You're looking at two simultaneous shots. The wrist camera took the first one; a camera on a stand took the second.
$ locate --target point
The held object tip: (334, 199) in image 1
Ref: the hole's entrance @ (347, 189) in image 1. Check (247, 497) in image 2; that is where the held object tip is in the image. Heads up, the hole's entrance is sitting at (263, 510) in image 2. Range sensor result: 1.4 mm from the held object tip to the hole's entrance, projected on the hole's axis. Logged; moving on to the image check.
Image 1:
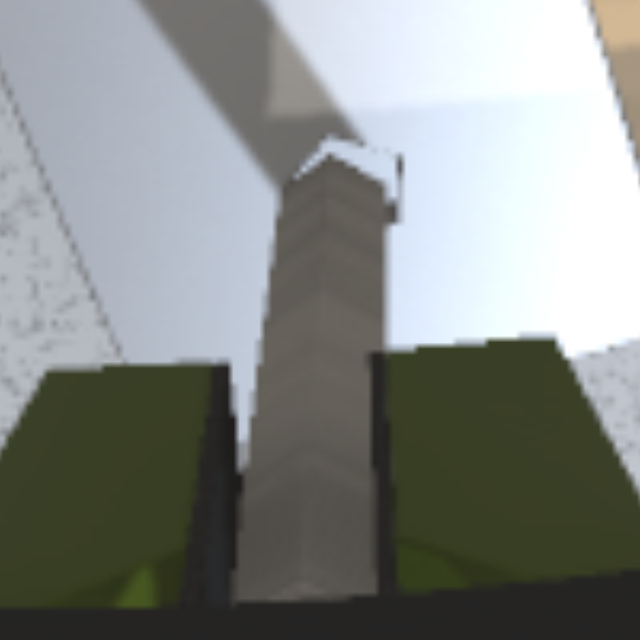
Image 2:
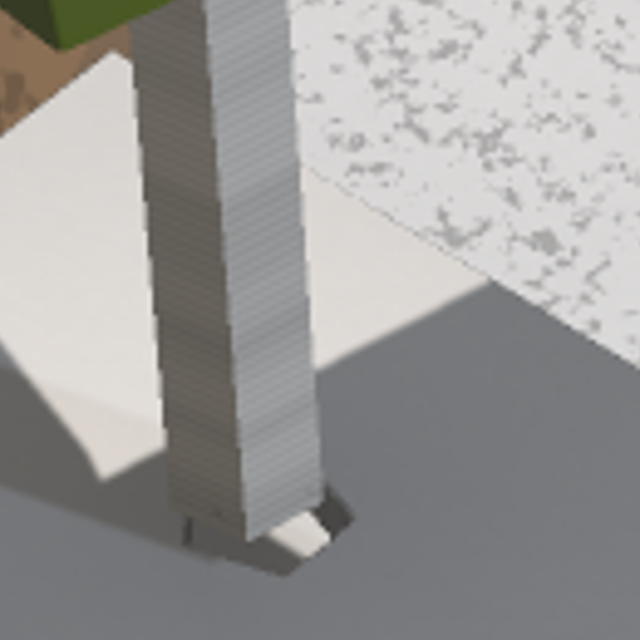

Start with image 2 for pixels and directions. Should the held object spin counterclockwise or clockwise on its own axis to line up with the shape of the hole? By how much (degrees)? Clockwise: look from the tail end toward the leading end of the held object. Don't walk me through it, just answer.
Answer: counterclockwise, 13°
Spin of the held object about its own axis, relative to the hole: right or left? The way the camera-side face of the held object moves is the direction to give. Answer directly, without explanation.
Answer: left
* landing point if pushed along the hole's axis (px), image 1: (334, 190)
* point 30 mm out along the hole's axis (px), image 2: (271, 31)
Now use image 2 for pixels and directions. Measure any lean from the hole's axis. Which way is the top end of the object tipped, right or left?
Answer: It's tipped left.
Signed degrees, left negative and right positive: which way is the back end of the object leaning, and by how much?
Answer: -4°
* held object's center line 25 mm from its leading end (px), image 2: (214, 78)
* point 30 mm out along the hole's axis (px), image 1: (353, 450)
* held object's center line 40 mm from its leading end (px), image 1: (313, 529)
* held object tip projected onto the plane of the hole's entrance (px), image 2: (247, 518)
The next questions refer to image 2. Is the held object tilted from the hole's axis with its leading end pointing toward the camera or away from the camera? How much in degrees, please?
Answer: toward, 3°
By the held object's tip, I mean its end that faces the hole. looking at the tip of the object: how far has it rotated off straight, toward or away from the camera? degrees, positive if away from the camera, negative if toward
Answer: -3°
